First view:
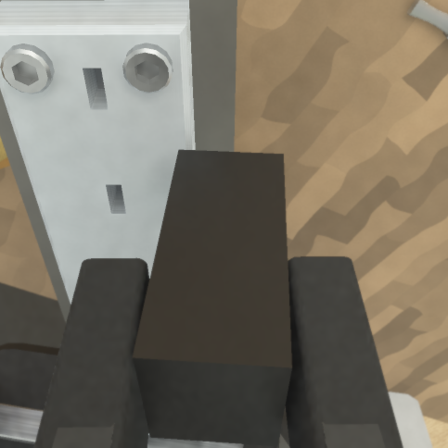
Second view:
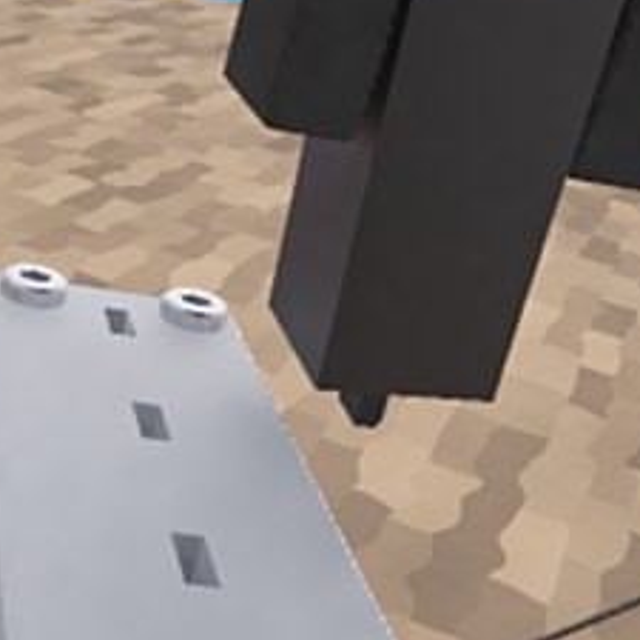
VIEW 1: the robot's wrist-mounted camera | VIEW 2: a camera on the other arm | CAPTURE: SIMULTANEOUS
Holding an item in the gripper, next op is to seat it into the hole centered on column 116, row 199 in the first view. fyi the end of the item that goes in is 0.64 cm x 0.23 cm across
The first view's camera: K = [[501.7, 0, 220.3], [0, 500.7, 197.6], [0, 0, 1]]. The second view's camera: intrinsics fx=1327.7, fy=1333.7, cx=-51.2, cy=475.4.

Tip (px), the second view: (356, 413)
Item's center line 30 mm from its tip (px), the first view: (218, 330)
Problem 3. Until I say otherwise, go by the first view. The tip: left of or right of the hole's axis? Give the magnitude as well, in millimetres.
Right, 19 mm
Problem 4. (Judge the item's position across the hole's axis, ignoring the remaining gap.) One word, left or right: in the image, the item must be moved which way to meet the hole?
left
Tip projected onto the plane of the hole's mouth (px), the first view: (232, 170)
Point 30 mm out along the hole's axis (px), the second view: (247, 64)
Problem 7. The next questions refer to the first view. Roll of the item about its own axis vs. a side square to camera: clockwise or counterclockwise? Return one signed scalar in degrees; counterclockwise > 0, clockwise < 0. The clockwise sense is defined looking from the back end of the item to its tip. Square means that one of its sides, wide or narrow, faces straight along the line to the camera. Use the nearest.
3
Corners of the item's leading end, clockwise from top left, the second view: (338, 399), (358, 401), (375, 428), (354, 427)
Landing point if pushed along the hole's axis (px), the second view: (354, 419)
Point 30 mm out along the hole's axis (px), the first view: (81, 355)
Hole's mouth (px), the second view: (151, 421)
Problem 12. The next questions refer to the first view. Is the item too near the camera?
Yes
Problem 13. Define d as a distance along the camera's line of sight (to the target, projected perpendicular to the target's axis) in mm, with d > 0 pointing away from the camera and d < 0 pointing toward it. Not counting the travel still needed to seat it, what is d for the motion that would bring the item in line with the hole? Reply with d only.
9
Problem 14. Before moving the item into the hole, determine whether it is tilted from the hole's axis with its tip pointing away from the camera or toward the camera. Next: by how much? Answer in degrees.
Toward, 1°
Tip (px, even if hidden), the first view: (232, 172)
